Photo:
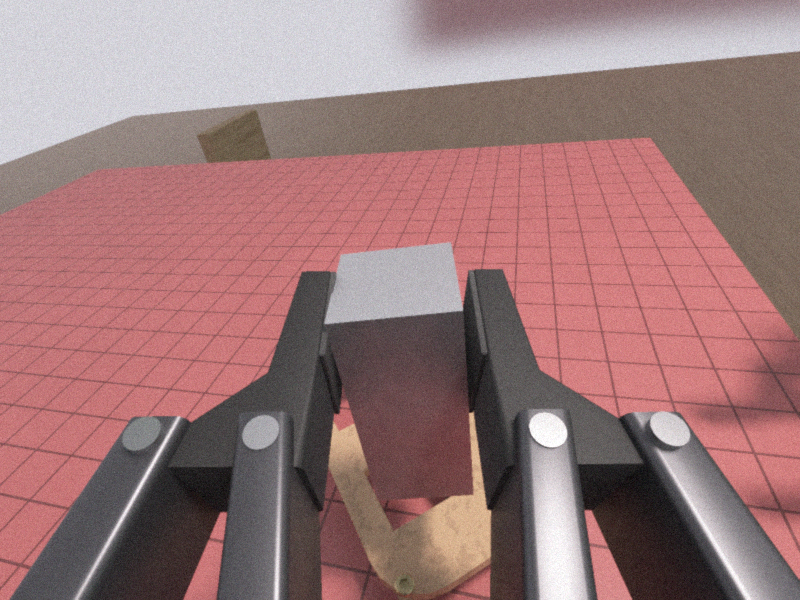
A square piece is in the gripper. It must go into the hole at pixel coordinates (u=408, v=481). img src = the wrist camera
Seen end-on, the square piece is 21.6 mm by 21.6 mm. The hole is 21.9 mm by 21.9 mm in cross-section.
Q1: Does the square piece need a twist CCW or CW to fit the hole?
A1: It needs a 28° twist CCW.
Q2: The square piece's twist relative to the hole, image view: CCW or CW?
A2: CW
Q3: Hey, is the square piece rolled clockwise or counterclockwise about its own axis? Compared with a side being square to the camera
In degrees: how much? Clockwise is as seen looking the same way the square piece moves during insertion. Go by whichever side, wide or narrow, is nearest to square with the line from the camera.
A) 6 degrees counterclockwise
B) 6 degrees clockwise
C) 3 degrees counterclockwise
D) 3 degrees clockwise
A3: B
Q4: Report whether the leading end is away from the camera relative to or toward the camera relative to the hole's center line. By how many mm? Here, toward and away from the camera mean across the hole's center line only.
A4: toward, 14 mm
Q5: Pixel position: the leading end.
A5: [423, 455]
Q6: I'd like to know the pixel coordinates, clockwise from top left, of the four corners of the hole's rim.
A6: [363, 471], [421, 440], [457, 491], [393, 529]
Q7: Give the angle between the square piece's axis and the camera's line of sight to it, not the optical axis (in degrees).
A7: 34 degrees
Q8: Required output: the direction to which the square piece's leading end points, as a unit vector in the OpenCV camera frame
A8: [0.13, 0.80, 0.58]
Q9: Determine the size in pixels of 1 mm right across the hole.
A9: 3.2
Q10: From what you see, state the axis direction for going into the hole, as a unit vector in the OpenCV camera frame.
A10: [0.13, 0.80, 0.58]
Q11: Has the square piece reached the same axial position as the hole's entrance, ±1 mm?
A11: no
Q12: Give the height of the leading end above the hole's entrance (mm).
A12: 33 mm
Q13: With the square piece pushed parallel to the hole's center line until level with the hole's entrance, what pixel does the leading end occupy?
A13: [434, 522]
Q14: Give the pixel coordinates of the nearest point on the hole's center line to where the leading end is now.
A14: [394, 414]
